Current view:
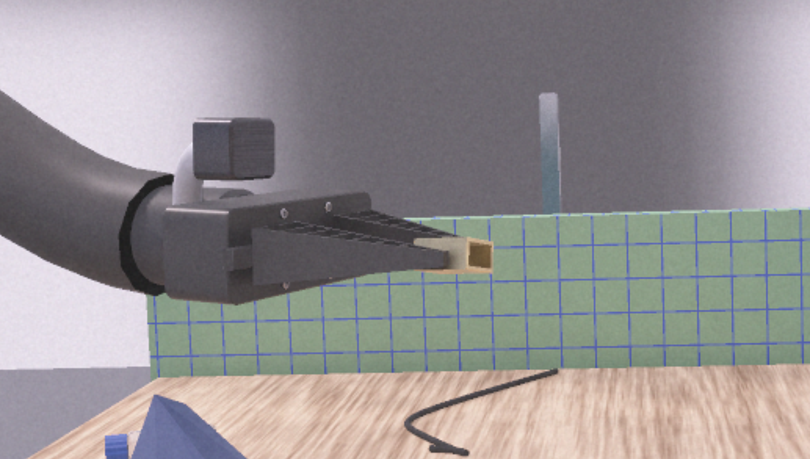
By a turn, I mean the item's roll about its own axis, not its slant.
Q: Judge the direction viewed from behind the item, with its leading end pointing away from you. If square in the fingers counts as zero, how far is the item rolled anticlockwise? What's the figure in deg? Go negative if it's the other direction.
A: +12
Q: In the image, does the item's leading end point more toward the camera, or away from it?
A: toward
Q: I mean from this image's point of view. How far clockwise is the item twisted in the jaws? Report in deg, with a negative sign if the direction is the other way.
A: +12
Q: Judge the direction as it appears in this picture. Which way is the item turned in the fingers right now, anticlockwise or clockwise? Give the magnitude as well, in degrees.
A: 12 degrees clockwise
